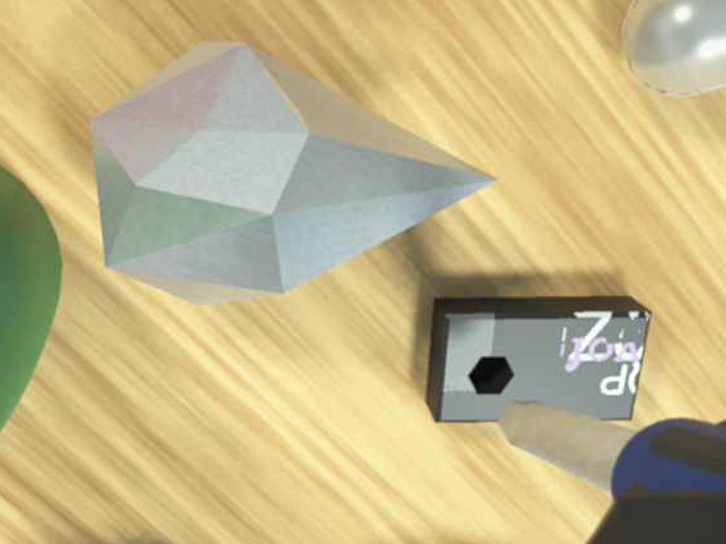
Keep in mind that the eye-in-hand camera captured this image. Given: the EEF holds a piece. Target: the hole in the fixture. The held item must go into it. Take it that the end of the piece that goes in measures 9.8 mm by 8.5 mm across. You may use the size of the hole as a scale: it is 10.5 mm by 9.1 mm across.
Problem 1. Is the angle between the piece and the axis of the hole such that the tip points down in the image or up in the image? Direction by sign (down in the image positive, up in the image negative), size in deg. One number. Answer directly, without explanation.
17
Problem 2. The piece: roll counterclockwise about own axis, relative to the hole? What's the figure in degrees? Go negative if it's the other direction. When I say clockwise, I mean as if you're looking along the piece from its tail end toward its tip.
-1
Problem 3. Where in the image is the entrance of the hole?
(491, 375)
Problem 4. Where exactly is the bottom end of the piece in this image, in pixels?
(521, 422)
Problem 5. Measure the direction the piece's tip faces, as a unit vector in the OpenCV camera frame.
[0.01, -0.15, 0.99]
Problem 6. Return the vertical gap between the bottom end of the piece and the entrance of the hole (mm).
25.6 mm
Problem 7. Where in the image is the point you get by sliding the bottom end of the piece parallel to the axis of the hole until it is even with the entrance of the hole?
(489, 375)
